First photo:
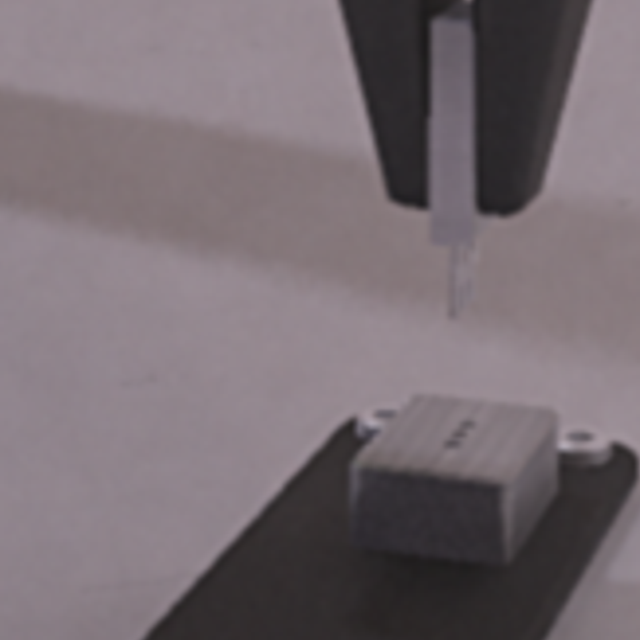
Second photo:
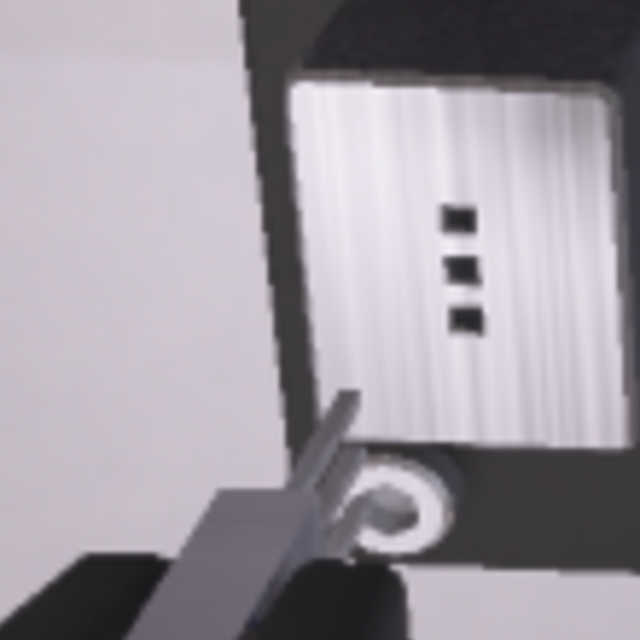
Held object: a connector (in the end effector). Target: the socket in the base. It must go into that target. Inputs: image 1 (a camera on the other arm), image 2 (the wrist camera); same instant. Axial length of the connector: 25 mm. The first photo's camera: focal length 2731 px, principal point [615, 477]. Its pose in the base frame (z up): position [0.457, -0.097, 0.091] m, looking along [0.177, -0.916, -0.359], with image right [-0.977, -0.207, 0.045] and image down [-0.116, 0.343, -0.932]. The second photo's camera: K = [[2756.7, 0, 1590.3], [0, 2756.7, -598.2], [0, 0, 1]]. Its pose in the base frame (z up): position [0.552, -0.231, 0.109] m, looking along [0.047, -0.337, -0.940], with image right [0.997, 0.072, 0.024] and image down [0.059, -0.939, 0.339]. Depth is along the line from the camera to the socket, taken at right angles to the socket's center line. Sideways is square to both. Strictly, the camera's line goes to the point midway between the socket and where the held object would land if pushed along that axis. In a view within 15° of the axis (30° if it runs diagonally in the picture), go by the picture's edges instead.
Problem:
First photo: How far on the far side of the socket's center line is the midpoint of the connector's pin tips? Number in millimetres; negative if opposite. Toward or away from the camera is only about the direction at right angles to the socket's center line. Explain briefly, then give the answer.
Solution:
The first photo: tip at [462, 308], socket at [459, 433]
The second photo: tip at [355, 452], socket at [462, 271]
Let g be the gap along the axis, d the offset away from the first photo's camera, and s the offset to the right in the first photo
s ≈ 0.0 mm
In the first photo it looks 10.6 mm out along the axis: 0.94 g + 0.35 d = 10.6
In the second photo it looks -0.1 mm across the axis (right is positive): 0.67 d - 0.74 s = -0.1
Solving: g = 11.3 mm, d = -0.1 mm
Answer: -0.1
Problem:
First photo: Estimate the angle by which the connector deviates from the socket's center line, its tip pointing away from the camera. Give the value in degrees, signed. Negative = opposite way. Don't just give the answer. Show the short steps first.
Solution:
Tip at [462, 308]
20 mm back along its center line: [466, 74]
If it were straight, that would be at [468, 74]
The difference has a component of 0.0 px away from the camera
At about 2.73 px/mm, that's 0.0 / 2.73 = 0.0 mm
Its rear end leans asin(0.0 / 20) = 0° that way
Answer: 0
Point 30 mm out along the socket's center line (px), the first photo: [468, 90]
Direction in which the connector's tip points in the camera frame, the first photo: [-0.04, 0.93, 0.36]
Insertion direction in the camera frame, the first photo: [-0.05, 0.93, 0.36]
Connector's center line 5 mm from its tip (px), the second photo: [302, 547]
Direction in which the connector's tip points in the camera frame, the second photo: [-0.03, -0.34, 0.94]
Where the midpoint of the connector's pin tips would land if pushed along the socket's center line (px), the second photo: [461, 266]
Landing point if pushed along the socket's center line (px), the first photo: [458, 434]
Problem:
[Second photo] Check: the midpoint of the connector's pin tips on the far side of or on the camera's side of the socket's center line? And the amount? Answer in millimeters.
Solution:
0.2 mm to the camera's side
